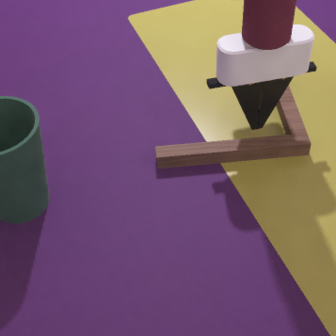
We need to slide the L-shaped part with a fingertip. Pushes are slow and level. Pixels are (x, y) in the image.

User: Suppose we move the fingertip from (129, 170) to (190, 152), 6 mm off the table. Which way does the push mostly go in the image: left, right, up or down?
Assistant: right

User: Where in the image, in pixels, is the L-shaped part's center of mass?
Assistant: (255, 131)

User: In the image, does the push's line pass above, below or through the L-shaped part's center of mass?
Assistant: Through it

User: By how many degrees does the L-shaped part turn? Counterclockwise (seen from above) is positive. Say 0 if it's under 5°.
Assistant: 0
